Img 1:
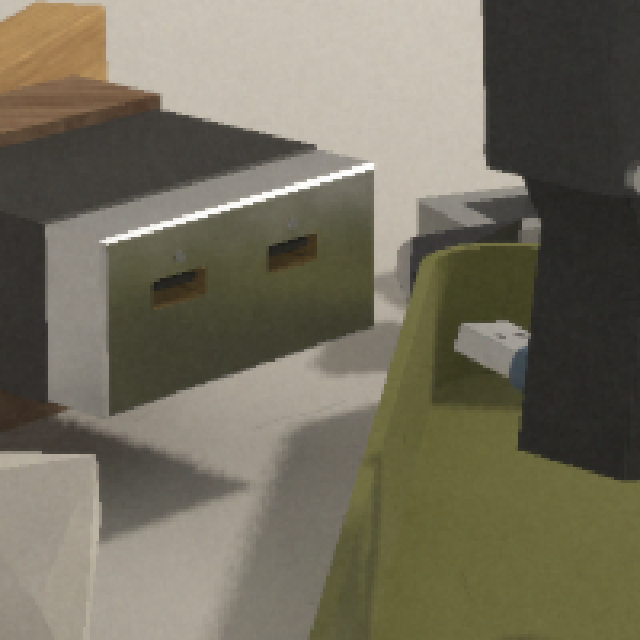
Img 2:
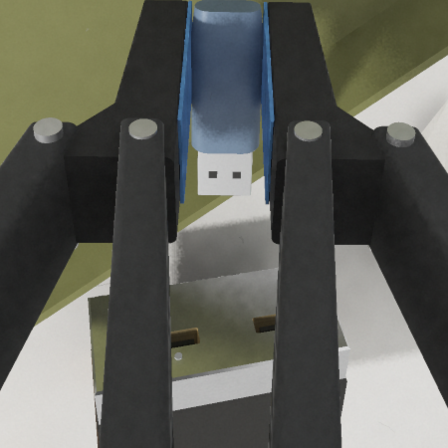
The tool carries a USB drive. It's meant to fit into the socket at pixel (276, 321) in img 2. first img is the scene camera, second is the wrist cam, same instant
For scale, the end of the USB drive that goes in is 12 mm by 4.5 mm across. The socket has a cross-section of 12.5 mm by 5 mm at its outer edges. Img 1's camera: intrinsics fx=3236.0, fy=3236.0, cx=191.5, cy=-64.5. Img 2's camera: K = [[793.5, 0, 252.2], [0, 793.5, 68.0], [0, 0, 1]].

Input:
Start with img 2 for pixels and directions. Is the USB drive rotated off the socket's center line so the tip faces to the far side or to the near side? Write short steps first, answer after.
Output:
If it were straight, the USB drive would be seen about 45° from end-on
It's seen about 55° from end-on
Its rear end leans 55 - 45 = 10° to the far side, so its tip points to the near side
Answer: Near side
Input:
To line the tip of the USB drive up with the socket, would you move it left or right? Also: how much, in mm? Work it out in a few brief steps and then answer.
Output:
Tip at (224, 190), socket at (276, 321)
Gap along the axis ≈ 52.0 mm
Pushed straight in, it lands at (222, 330)
Its miss has a component of 53.8 px left
Scale that way ≈ 3.73 px/mm
Offset = 53.8 / 3.73 = 14.4 mm
Answer: 14.4 mm right
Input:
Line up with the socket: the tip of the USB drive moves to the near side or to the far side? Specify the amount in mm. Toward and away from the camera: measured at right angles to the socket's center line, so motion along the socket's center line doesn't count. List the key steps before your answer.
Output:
Img 2: tip at (224, 190), socket at (276, 321)
Img 1: tip at (480, 335), socket at (179, 288)
Let g be the gap along the axis, d the offset away from img 2's camera, and s the offset to the right in img 2
s ≈ -14.4 mm
In img 2 it looks 27.4 mm out along the axis: 0.59 g + 0.8 d + 0.04 s = 27.4
In img 1 it looks -5.7 mm across the axis (down is positive): 0.99 d + 0.15 s = -5.7
Solving: g = 52.3 mm, d = -3.6 mm
Answer: 3.6 mm to the far side
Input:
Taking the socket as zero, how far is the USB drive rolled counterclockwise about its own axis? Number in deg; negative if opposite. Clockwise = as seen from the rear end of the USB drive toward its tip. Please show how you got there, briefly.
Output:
Across its tip, its midline runs from (198, 189) to (250, 190)
Matched to the socket, that would run from (198, 193) to (250, 187)
So it's rolled about 12° clockwise
Answer: -12
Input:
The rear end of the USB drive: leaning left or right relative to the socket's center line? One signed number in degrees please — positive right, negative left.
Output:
0
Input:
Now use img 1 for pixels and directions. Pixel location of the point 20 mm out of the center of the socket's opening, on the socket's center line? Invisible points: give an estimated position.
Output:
(267, 313)
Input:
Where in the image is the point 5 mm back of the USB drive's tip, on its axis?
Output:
(504, 347)
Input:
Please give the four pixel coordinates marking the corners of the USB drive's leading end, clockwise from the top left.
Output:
(460, 323), (508, 321), (500, 347), (452, 350)
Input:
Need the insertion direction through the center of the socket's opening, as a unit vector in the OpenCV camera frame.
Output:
[-0.71, -0.13, 0.69]
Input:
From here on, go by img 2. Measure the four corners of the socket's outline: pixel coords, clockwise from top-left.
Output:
(252, 317), (296, 310), (301, 325), (256, 333)
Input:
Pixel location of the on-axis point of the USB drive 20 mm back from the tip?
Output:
(225, 114)
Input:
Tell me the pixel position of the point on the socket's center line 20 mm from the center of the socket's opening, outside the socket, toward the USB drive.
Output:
(280, 273)
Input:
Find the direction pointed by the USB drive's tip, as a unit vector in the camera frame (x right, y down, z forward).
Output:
[-0.03, 0.89, 0.45]
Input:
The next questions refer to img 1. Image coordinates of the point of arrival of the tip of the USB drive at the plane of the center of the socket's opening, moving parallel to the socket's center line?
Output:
(241, 270)
